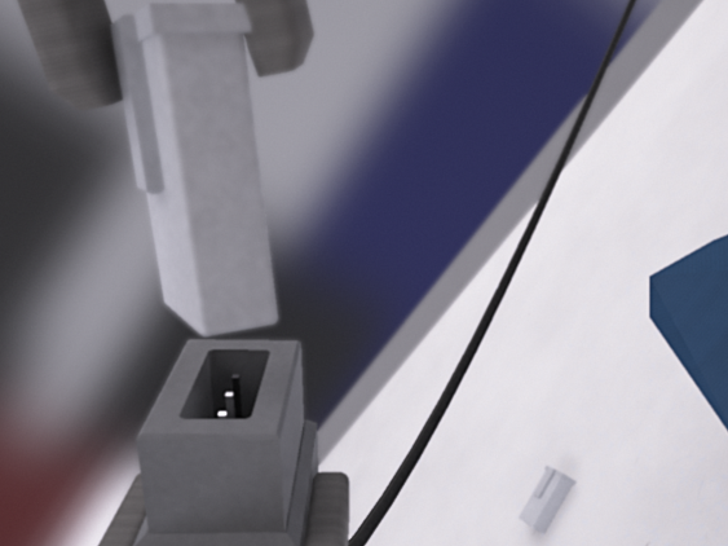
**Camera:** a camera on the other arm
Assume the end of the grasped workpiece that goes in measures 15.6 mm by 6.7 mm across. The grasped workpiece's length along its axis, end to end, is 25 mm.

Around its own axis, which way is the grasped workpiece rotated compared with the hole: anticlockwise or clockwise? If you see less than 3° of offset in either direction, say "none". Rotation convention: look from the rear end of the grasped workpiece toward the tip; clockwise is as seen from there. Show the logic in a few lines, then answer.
Across its tip, its midline runs from (180, 319) to (253, 307)
Matched to the hole, that would run from (180, 316) to (255, 310)
So it's rolled about 25° anticlockwise
Answer: anticlockwise
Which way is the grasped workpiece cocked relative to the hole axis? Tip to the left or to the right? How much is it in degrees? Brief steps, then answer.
Tip at (217, 313)
20 mm back along its center line: (184, 81)
If it were straight, that would be at (199, 82)
The difference has a component of 15.0 px to the left
At about 12.7 px/mm, that's 15.0 / 12.7 = 1.2 mm
Its rear end leans asin(1.2 / 20) = 3° that way, so its tip points to the right
Answer: right, 3°
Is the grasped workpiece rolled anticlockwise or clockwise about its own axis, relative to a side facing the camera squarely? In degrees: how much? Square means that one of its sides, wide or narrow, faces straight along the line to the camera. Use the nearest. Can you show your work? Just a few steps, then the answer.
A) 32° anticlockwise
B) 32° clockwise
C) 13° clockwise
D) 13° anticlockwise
Across its tip, its midline runs from (180, 319) to (253, 307)
Square to the camera, that would run from (179, 318) to (255, 308)
So it's rolled about 13° anticlockwise
Answer: D
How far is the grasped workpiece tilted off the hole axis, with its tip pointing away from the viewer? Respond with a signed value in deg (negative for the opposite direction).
-10
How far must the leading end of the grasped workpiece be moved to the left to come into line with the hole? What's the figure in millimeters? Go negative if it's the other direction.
-0.5
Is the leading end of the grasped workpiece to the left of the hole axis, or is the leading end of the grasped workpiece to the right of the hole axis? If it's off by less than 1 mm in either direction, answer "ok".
ok
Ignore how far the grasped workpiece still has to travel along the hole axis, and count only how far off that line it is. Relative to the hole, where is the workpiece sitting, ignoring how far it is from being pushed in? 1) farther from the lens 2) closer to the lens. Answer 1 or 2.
2
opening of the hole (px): (228, 381)
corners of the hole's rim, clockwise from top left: (209, 349), (271, 349), (250, 419), (177, 418)
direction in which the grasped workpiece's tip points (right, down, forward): [0.06, 0.95, 0.30]
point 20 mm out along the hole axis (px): (213, 193)
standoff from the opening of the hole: 11.0 mm
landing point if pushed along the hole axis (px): (226, 418)
